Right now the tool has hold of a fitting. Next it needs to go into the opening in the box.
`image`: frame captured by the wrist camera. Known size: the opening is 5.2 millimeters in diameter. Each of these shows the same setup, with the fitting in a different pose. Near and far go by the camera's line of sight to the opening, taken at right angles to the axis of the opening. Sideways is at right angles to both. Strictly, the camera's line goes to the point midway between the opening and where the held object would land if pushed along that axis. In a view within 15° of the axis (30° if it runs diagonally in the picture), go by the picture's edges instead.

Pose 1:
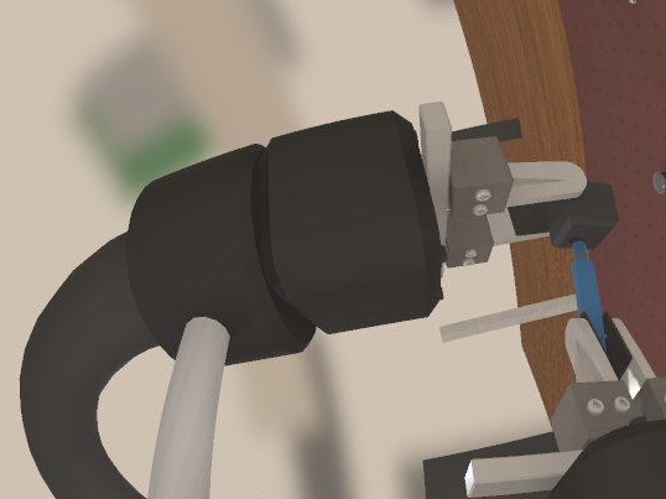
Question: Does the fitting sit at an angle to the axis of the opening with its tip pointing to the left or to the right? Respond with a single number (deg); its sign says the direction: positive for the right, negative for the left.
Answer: -2
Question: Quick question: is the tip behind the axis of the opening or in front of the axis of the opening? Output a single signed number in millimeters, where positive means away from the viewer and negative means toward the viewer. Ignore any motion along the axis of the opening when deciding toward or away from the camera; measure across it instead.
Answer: 0.7
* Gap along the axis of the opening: 0.8 mm

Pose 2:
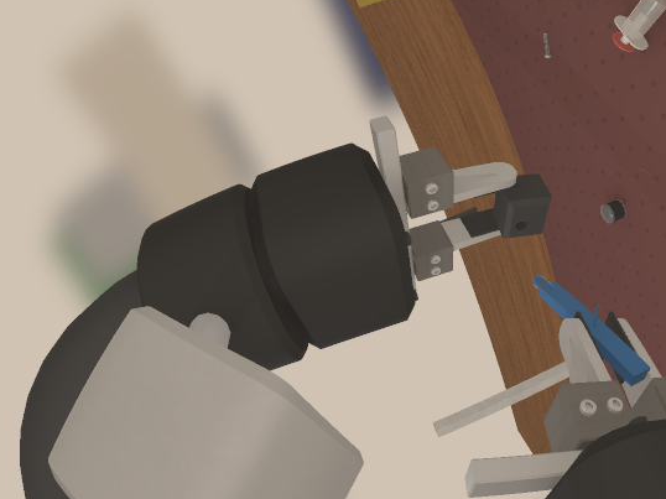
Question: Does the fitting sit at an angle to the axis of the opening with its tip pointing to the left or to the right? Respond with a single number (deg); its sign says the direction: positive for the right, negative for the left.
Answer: -20
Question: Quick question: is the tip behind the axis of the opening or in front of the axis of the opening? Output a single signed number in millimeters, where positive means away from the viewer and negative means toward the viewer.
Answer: 2.3
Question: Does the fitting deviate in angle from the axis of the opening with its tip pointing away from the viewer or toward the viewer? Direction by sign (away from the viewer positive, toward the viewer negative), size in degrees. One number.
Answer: 18
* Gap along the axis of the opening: 24.5 mm

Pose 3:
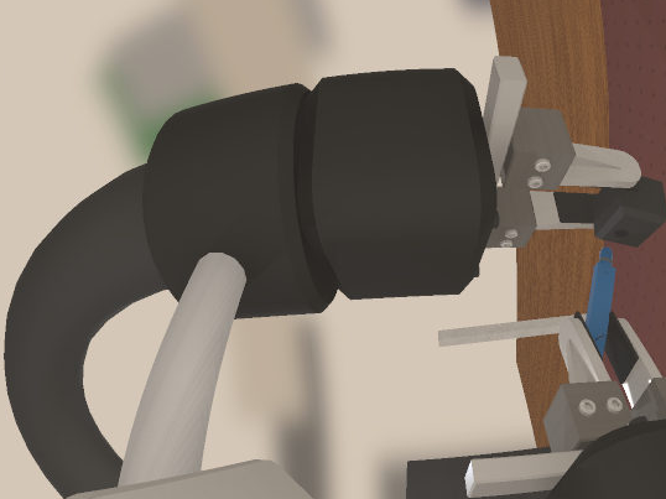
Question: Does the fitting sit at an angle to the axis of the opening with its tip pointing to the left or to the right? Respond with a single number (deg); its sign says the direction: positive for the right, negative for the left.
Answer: 9
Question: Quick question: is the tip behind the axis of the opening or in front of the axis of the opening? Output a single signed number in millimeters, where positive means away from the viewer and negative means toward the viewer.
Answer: 9.6
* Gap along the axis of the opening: 0.9 mm

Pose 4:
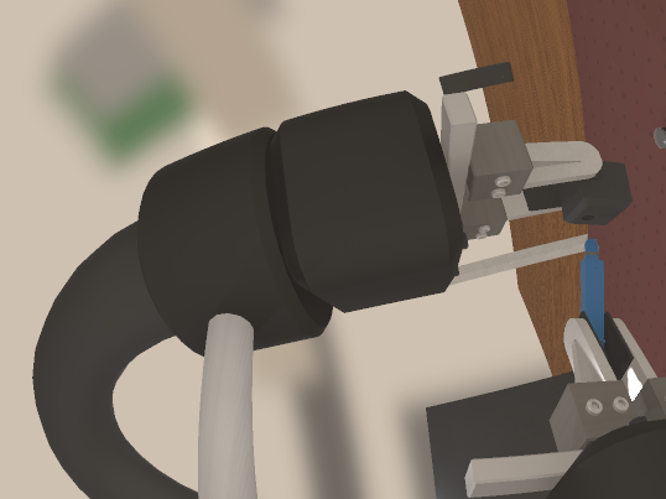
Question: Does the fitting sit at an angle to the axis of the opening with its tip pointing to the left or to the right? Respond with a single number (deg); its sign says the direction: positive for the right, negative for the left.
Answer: 5
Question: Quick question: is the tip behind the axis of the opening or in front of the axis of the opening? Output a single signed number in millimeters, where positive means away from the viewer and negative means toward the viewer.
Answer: -2.2
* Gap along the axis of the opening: 8.9 mm

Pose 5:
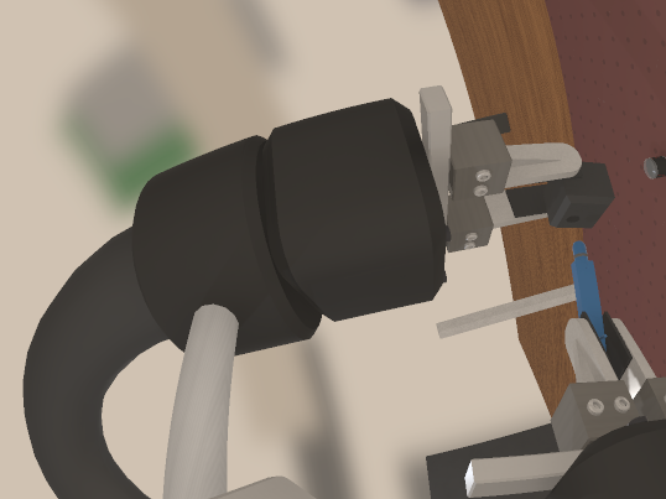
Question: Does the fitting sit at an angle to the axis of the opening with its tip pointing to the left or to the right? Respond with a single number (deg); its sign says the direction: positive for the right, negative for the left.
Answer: 0
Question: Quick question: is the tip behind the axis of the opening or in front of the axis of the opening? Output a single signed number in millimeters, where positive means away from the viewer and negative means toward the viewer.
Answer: 0.0
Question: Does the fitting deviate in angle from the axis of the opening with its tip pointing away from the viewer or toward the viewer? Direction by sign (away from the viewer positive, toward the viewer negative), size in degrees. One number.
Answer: 0
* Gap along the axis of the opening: 9.3 mm

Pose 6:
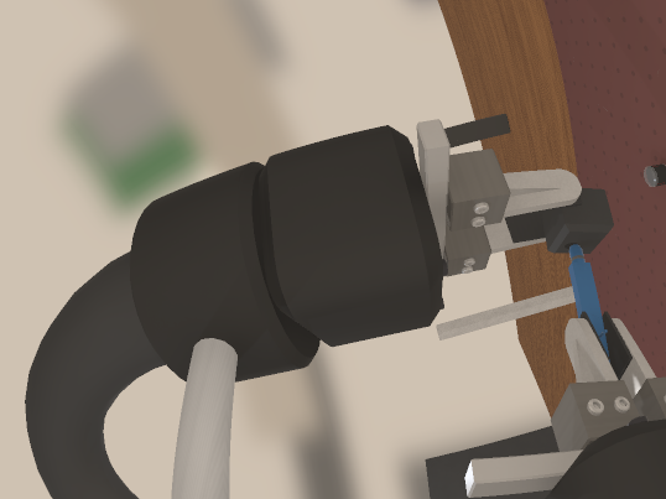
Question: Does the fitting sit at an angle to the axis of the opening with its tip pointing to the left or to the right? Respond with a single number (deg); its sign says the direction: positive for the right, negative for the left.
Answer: -3
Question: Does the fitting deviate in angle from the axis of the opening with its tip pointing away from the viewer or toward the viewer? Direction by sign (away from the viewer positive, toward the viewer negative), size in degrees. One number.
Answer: 6
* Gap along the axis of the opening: 0.3 mm
